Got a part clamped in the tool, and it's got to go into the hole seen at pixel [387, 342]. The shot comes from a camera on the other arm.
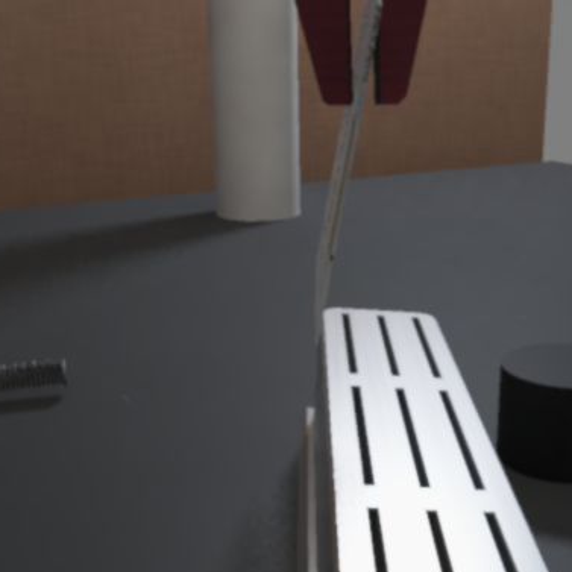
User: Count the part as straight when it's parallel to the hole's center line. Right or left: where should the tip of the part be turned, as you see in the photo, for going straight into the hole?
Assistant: right
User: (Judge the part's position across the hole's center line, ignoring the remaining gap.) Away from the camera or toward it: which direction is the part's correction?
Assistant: Toward the camera.
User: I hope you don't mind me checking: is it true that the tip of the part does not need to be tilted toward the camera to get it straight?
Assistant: No
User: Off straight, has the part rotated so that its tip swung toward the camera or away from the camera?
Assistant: Away from the camera
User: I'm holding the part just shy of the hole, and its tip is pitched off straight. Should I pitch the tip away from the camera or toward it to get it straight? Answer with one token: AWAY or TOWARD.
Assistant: TOWARD
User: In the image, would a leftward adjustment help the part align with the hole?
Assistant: No
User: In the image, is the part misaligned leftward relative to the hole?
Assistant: Yes
